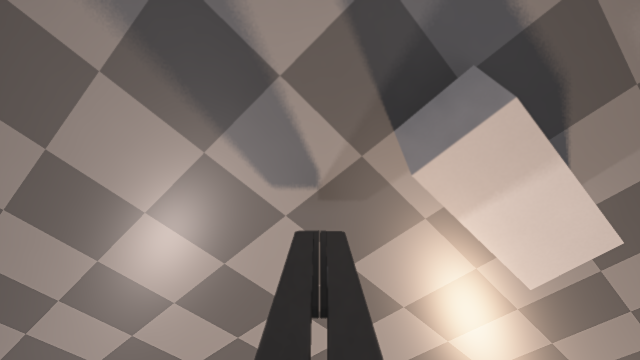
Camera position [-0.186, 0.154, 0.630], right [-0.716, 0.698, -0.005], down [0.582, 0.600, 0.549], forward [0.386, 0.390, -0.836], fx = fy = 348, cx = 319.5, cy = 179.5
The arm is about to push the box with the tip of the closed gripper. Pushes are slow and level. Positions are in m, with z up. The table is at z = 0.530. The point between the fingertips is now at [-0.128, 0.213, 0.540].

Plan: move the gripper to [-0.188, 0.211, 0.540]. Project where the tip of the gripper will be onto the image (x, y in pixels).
[471, 118]

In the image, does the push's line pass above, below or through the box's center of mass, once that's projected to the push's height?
Above it

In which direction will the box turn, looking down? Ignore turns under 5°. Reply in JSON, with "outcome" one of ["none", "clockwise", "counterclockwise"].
{"outcome": "clockwise"}
